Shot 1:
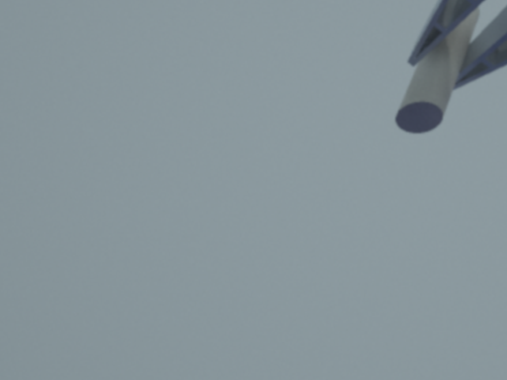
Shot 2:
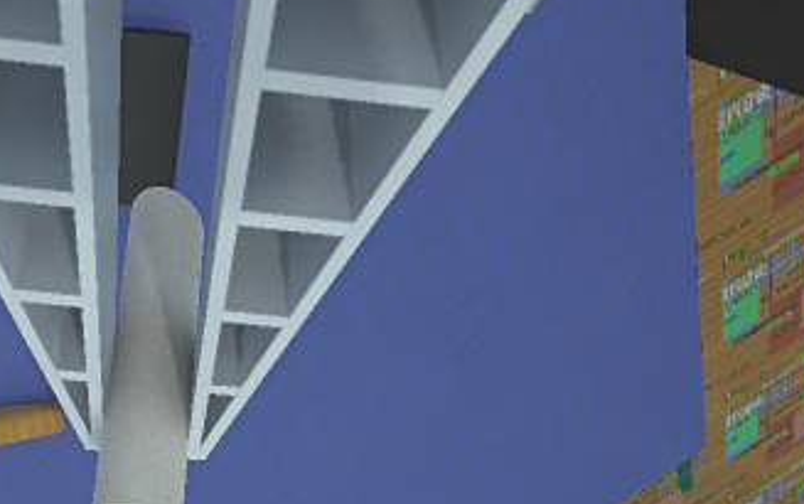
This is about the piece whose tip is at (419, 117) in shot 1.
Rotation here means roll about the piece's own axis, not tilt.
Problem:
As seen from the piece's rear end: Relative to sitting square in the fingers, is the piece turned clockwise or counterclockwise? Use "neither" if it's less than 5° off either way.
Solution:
counterclockwise
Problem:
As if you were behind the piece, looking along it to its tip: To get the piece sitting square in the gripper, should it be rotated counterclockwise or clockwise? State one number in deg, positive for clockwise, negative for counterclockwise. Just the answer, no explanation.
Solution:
18
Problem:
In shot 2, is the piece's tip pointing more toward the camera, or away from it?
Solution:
away
